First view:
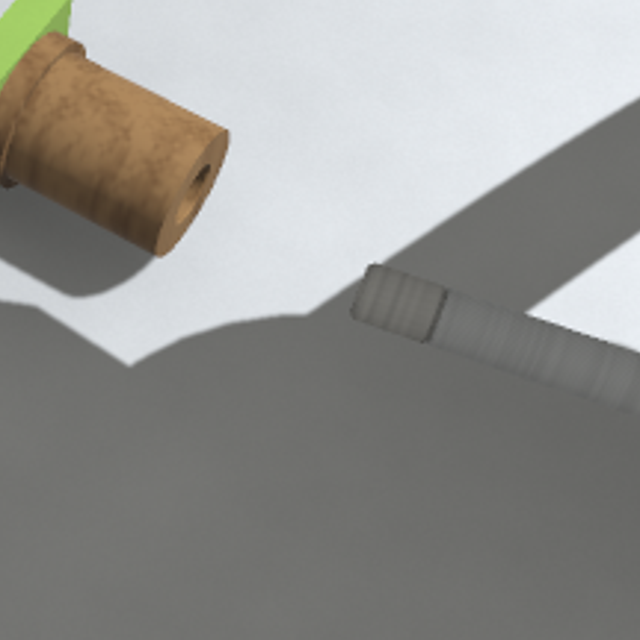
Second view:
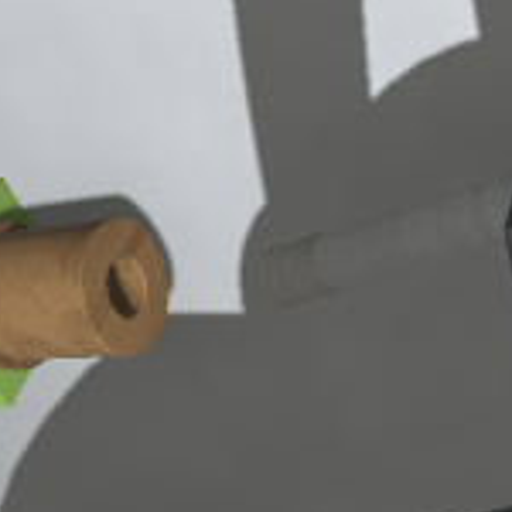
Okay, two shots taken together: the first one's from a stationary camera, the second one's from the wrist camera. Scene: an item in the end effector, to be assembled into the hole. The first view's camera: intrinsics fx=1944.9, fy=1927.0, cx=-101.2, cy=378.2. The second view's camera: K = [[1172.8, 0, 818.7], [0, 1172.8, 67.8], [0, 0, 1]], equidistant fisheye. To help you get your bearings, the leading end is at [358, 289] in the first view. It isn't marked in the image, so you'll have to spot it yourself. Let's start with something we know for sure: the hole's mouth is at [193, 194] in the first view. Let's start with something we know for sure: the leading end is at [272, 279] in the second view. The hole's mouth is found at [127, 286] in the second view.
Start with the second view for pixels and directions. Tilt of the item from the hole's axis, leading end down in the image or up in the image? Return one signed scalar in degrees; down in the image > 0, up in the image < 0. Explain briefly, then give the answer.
Leading end at [272, 279]
30 mm back along its center line: [405, 239]
If it were straight, that would be at [421, 264]
The difference has a component of 26.3 px up in the image
At about 6.12 px/mm, that's 26.3 / 6.12 = 4.3 mm
Its tail end leans asin(4.3 / 30) = 8° that way, so its leading end points down in the image
Final answer: 8

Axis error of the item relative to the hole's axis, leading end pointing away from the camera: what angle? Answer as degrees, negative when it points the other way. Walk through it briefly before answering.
If it were straight, the item would be seen about 56° from end-on
It's seen about 50° from end-on
Its tail end leans 56 - 50 = 6° toward the camera, so its leading end points away from the camera
Final answer: 6

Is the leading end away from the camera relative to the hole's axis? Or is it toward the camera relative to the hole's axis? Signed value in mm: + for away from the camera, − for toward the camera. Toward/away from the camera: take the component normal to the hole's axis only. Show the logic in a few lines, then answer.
The second view: leading end at [272, 279], hole at [127, 286]
The first view: leading end at [358, 289], hole at [193, 194]
Let g be the gap along the axis, d the offset away from the second view's camera, and s the offset downward in the second view
s ≈ 1.1 mm
In the second view it looks 26.2 mm out along the axis: 0.76 g + 0.65 d = 26.2
In the first view it looks 1.3 mm across the axis (down is positive): 0.97 d + 0.23 s = 1.3
Solving: g = 33.6 mm, d = 1.1 mm
Final answer: 1.1
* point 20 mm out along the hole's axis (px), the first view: [292, 246]
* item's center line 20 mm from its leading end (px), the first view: [471, 327]
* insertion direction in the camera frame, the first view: [-0.83, -0.48, 0.28]
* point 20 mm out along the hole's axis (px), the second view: [208, 279]
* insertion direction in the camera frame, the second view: [-0.98, 0.15, 0.10]
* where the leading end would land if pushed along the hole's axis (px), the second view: [131, 292]
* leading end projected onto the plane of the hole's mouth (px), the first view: [188, 200]

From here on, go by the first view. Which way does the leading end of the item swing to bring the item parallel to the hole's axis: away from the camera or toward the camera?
away

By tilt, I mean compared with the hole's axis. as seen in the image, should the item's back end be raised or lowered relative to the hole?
it should be lowered.

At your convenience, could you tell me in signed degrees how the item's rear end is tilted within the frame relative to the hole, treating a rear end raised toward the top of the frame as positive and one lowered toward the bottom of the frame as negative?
+9°
